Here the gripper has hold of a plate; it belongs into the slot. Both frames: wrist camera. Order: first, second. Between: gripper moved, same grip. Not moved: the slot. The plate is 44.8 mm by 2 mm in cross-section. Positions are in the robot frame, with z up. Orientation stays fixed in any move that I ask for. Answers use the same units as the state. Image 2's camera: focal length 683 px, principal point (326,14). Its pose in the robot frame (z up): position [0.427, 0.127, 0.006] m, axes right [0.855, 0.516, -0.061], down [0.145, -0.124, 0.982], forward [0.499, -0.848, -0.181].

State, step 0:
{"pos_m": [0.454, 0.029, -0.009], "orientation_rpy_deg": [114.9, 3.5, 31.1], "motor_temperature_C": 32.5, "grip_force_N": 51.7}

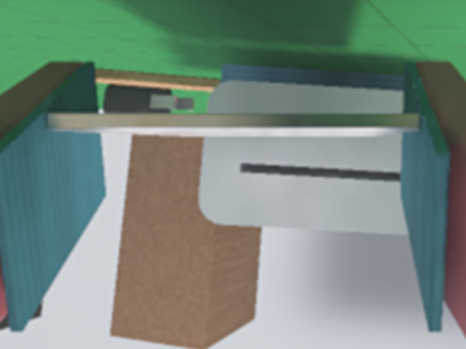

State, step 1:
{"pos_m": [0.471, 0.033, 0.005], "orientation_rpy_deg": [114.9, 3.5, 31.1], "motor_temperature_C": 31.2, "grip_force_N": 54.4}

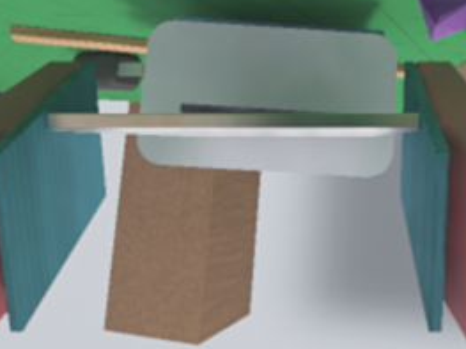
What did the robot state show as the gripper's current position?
[0.471, 0.033, 0.005]

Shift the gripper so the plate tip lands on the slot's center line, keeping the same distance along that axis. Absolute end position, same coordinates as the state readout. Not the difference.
[0.467, 0.031, 0.000]

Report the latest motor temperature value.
31.2 C

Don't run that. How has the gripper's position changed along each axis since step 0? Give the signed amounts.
[0.017, 0.004, 0.014]
